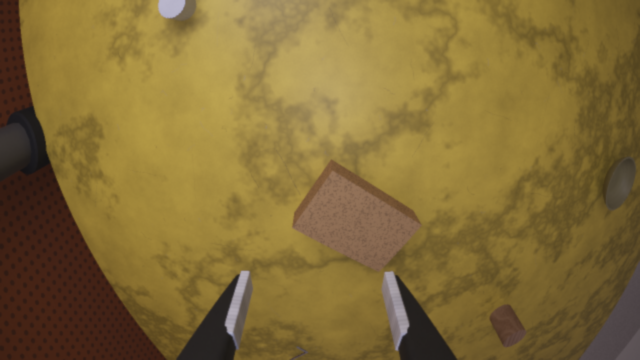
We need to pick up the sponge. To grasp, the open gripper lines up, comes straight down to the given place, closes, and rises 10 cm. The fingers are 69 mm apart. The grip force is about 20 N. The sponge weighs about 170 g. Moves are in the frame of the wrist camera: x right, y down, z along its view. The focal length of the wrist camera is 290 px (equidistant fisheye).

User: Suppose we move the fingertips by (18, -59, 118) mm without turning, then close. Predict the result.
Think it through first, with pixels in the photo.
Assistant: Open fingertips: (299, 173) and (375, 173)
Their height above the table: 16 mm
Way in: clear.
The fingers overlap it by 14 mm from their tips.
They meet a corner or a slope.
That's too steep for friction to hold.
Answer: It slips out as the fingers close.
